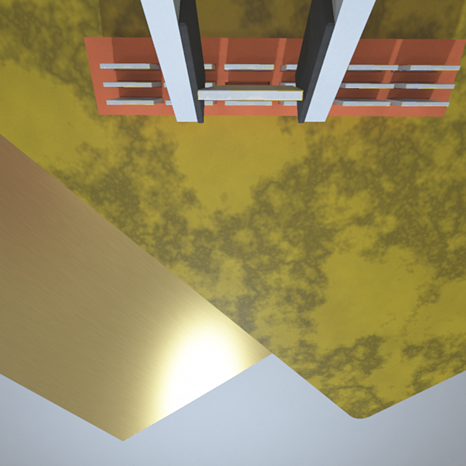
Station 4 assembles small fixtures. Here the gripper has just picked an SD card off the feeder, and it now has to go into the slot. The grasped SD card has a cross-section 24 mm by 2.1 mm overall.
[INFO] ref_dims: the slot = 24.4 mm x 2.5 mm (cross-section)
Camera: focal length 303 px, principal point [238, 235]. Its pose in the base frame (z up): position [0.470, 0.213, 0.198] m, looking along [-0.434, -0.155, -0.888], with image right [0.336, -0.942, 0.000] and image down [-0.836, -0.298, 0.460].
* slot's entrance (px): [247, 84]
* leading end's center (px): [254, 88]
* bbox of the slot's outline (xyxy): [225, 81, 270, 87]
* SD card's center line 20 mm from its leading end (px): [251, 92]
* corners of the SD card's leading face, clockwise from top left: [216, 85], [292, 85], [291, 92], [217, 92]
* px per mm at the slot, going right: 1.8
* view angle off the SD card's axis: 3°
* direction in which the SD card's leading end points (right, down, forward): [0.08, -0.47, 0.88]
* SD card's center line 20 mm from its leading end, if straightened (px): [257, 91]
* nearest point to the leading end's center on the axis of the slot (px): [254, 89]
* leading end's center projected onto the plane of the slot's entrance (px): [247, 84]

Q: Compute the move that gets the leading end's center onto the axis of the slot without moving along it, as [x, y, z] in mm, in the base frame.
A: [-0.1, -0.1, 0.0]

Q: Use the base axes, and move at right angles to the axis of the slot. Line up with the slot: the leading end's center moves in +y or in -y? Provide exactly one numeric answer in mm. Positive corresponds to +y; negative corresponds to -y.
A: -0.1

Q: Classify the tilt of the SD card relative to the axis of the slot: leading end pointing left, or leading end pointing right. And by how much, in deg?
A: 4° right

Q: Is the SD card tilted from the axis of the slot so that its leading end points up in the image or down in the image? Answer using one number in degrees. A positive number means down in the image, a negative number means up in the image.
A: -1

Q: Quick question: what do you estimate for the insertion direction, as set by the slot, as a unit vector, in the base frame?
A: [0.00, 0.00, -1.00]

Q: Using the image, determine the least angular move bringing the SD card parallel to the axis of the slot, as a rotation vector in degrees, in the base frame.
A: [4, 2, 0]
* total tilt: 4°
